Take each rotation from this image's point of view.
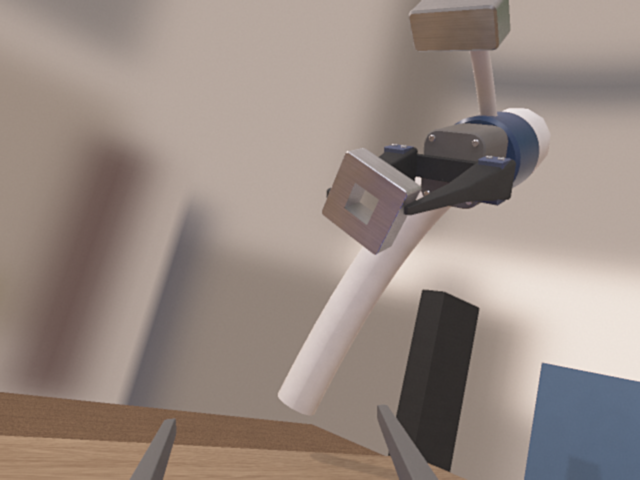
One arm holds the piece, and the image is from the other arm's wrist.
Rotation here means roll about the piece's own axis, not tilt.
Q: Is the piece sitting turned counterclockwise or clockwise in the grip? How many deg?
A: 24° clockwise
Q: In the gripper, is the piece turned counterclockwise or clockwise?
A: clockwise
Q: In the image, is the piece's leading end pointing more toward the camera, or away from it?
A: toward
